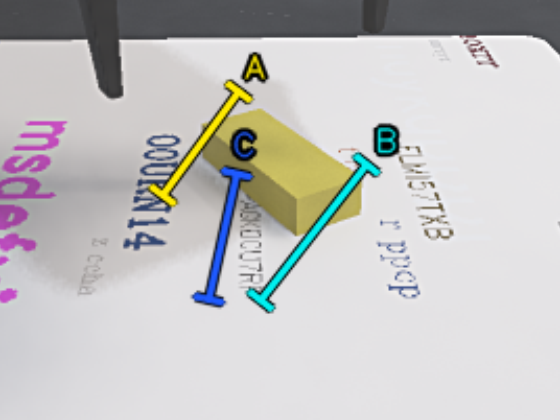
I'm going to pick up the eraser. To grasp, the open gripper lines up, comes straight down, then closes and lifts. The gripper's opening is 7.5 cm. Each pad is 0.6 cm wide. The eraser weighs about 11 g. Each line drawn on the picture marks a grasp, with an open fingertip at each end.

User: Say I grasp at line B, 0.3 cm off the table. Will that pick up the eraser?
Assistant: No
